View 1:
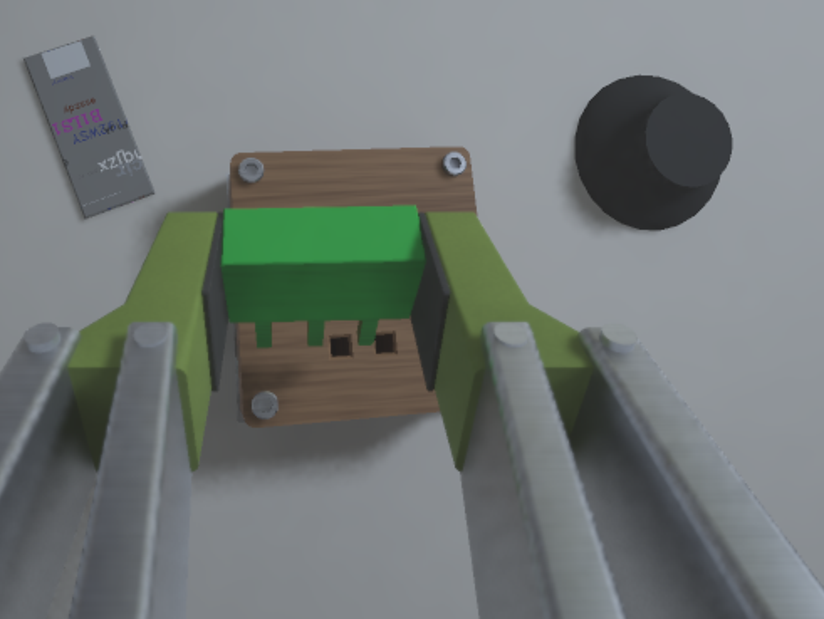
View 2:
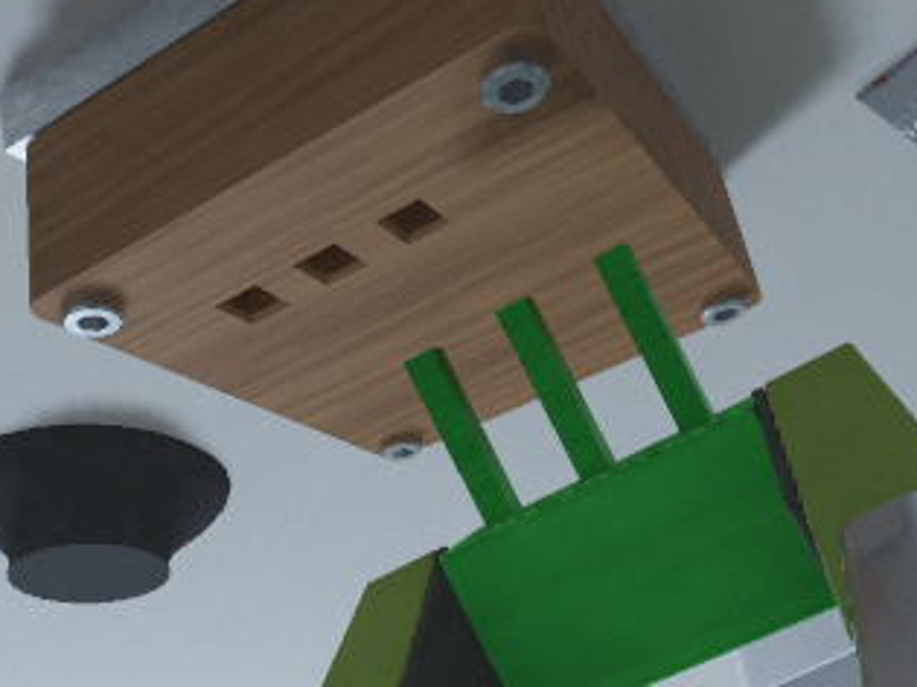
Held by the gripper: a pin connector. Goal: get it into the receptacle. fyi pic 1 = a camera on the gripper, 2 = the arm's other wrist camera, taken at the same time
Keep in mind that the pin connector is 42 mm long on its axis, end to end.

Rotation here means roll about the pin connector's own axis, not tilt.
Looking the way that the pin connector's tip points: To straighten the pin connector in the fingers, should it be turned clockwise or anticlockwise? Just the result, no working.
Clockwise

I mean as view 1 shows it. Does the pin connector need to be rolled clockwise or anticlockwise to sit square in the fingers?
Clockwise
